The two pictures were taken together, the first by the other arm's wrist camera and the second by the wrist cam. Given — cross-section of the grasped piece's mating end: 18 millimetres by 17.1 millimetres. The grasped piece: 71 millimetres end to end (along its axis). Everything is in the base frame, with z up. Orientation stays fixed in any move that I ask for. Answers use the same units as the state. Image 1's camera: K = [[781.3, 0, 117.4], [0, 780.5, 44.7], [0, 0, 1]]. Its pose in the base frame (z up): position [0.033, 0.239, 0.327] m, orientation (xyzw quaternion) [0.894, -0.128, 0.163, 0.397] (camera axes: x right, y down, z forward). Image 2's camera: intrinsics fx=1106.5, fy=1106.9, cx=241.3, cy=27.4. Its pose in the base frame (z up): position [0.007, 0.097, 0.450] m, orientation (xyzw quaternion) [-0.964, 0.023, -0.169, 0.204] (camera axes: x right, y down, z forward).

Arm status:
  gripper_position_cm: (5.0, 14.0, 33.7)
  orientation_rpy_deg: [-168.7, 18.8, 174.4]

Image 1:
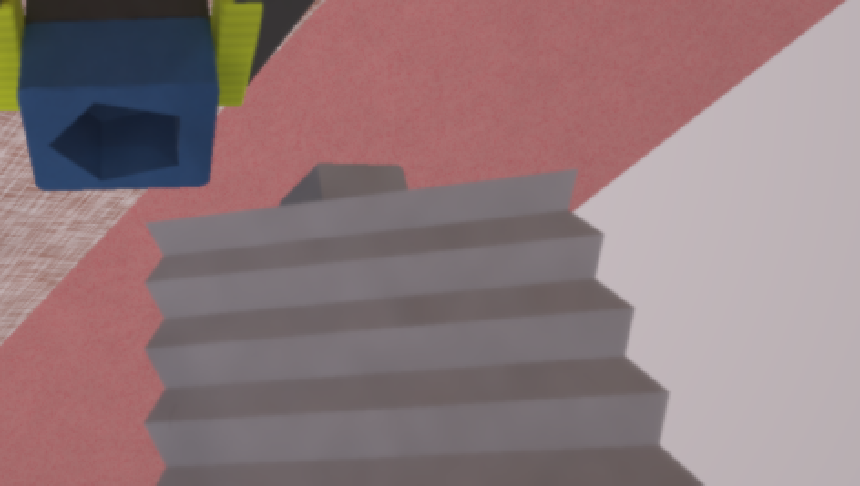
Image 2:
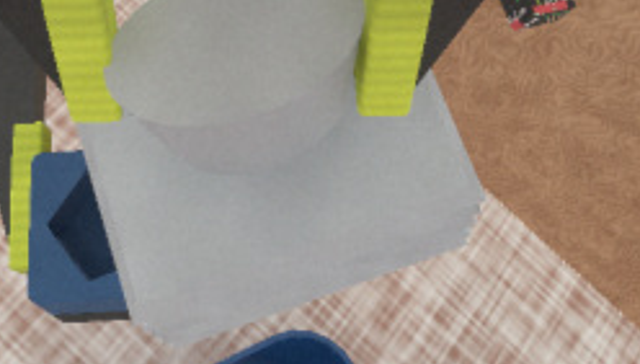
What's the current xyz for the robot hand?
(5.0, 14.0, 33.7)
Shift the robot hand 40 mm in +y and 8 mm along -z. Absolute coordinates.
(5.0, 18.0, 32.9)
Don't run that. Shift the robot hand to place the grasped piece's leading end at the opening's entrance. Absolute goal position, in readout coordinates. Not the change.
(2.5, 14.2, 31.6)
